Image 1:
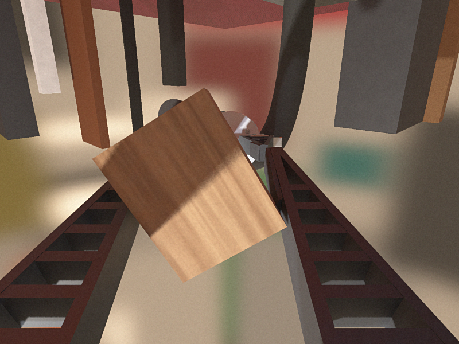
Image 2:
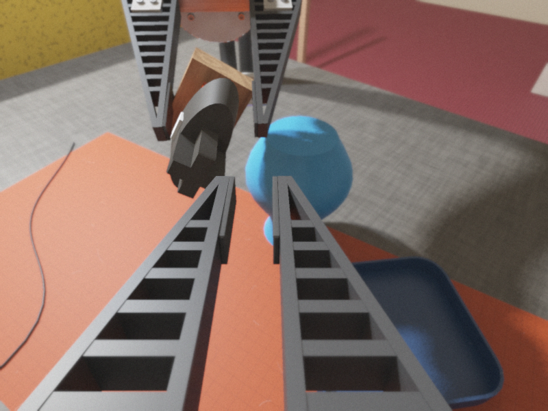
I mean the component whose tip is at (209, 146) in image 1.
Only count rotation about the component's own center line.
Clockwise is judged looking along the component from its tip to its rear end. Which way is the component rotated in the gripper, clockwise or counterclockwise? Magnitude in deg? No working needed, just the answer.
clockwise, 31.1 degrees

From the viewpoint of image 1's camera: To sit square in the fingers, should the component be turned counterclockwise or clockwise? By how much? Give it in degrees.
clockwise, 31.1 degrees

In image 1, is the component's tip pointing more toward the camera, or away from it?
away

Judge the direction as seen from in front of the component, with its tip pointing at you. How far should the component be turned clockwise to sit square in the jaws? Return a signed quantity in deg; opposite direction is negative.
-31.1
